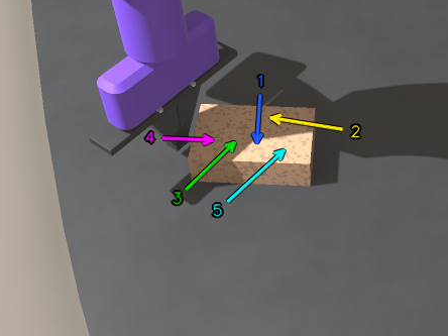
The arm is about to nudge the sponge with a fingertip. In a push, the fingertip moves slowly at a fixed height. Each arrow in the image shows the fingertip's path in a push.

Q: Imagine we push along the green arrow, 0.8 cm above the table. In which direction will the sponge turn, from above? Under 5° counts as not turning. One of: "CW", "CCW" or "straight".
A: CW
